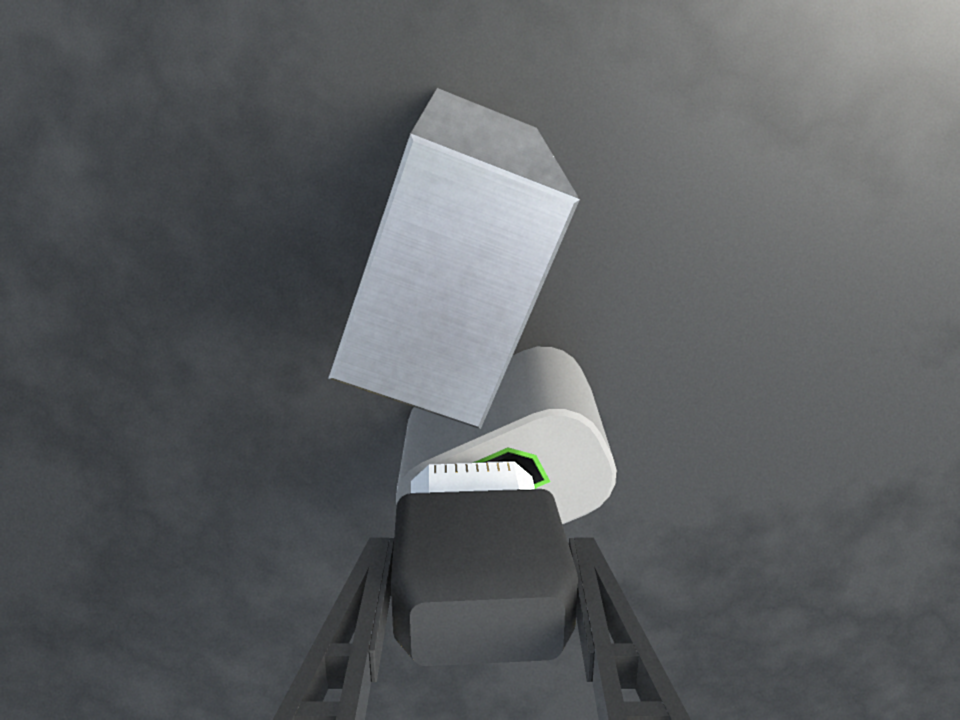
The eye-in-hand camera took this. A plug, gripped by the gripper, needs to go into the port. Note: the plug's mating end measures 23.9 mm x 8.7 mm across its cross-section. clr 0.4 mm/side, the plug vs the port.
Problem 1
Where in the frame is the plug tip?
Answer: (471, 482)

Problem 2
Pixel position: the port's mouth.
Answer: (480, 485)

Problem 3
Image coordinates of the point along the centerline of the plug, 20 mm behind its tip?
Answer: (477, 537)

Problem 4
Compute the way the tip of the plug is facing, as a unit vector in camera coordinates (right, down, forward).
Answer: [-0.07, -0.34, 0.94]

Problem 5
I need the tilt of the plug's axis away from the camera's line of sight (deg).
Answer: 29.0

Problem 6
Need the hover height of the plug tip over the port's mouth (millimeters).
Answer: 4

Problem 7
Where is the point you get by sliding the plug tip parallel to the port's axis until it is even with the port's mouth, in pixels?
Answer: (471, 471)

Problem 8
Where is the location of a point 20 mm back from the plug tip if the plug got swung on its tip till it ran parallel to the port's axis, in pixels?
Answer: (471, 543)

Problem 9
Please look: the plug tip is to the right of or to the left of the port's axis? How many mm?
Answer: 2 mm left

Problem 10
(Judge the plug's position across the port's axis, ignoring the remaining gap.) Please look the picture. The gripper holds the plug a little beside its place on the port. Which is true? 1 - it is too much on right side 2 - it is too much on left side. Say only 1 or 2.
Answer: 2

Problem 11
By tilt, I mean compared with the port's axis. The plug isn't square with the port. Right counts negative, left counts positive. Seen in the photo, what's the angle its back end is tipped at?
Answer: -3.3°

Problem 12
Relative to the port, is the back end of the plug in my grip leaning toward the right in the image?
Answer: Yes

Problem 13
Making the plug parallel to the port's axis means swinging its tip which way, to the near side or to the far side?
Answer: near side

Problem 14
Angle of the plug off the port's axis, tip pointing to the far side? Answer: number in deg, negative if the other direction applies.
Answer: 3.1

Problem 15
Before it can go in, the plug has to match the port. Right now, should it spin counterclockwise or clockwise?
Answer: counterclockwise

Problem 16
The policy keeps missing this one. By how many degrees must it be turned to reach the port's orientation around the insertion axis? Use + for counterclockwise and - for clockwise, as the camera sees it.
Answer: 26.4°

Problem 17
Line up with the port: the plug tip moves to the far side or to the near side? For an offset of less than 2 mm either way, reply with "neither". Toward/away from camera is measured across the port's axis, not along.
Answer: far side
